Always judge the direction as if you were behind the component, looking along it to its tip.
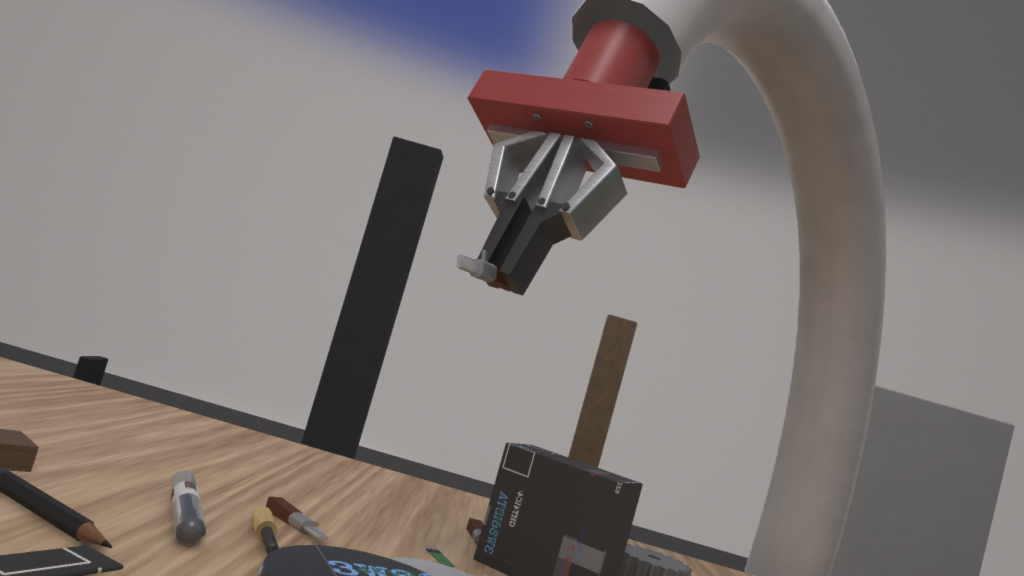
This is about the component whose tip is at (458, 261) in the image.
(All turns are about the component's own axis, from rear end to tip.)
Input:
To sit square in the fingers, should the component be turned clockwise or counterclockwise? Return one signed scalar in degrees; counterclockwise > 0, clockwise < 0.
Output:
13.2
